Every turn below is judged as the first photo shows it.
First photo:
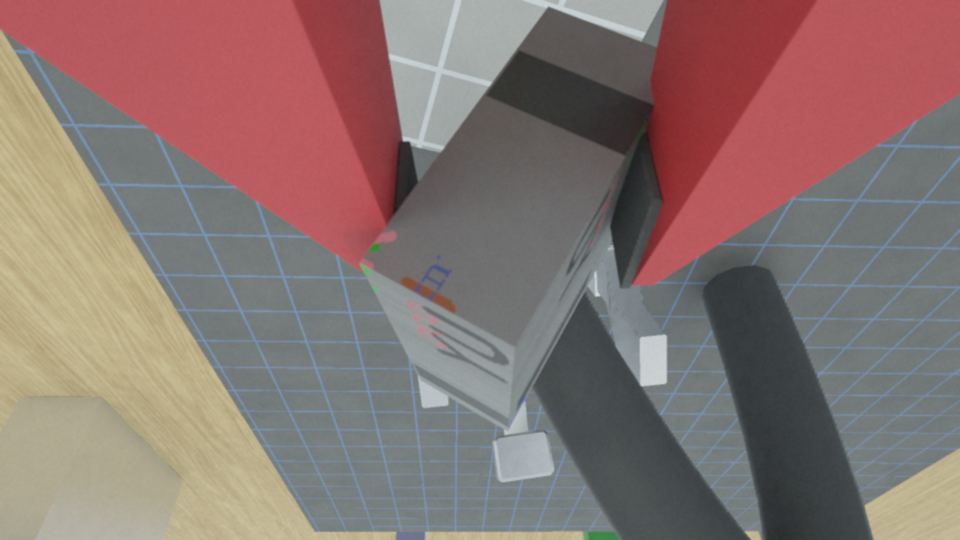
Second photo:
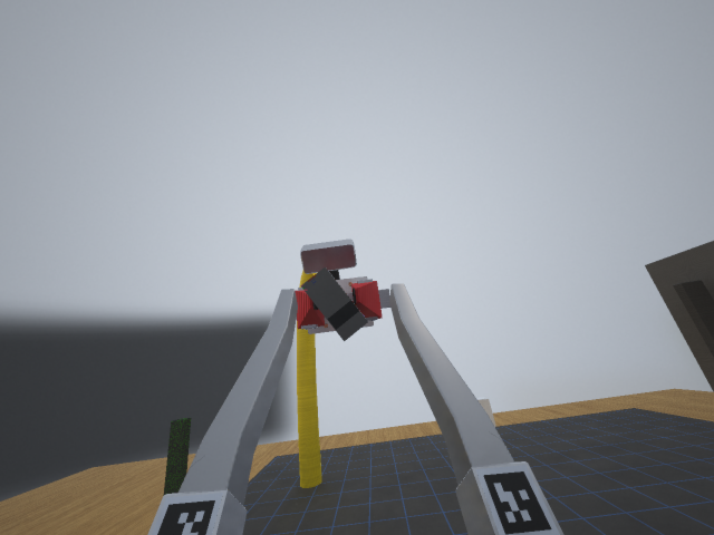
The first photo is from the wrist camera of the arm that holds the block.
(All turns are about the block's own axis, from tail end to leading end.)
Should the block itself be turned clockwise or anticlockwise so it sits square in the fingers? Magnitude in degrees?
Anticlockwise, 31.5°
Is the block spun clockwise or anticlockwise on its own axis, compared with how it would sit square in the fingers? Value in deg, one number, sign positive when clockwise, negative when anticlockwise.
+31.5
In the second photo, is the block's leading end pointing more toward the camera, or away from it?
Toward
